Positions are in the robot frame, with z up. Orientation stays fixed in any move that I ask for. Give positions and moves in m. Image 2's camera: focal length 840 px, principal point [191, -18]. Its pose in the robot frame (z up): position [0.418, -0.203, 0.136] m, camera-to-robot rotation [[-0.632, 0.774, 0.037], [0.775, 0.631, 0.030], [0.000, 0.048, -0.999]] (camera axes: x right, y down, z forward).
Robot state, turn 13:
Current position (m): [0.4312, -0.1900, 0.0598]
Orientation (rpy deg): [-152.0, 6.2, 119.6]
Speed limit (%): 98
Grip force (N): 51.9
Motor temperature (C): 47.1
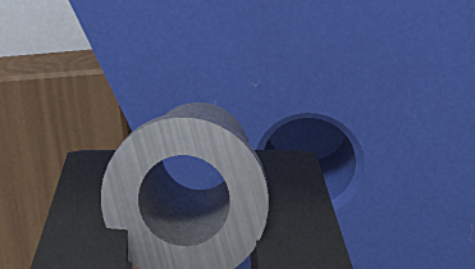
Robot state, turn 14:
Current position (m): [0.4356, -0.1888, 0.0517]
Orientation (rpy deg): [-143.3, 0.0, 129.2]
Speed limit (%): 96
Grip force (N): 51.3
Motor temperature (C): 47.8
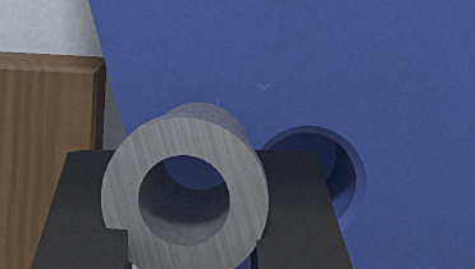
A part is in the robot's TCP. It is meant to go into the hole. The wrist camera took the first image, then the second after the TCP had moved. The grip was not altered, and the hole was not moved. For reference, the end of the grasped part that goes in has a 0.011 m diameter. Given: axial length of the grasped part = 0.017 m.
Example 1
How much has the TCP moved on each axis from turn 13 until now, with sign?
[0.0044, 0.0012, -0.0081]
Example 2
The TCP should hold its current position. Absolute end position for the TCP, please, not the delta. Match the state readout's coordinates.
[0.4356, -0.1888, 0.0517]
